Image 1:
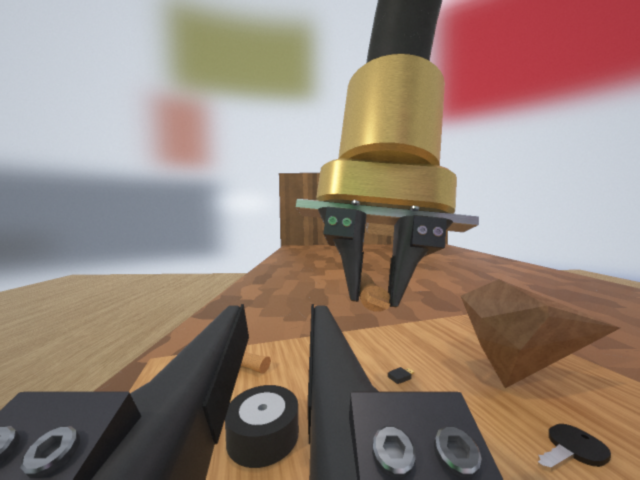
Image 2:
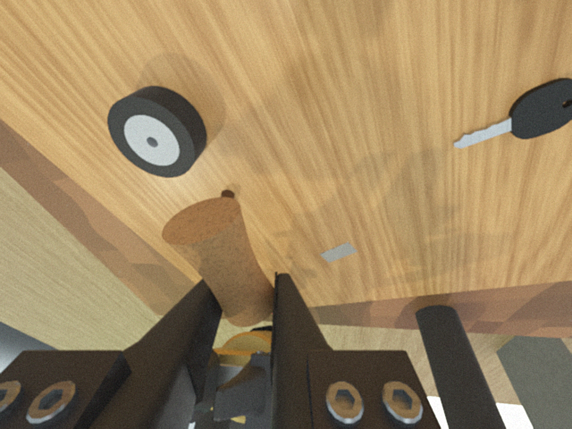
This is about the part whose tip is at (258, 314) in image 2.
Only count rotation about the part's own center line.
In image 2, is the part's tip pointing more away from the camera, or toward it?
away

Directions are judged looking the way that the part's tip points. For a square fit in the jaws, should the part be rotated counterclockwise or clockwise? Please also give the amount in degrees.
clockwise, 16°

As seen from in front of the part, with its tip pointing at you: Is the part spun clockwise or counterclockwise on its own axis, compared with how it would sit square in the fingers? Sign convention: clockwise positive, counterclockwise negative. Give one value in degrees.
+16

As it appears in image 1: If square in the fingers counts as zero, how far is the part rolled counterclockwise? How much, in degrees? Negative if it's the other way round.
-16
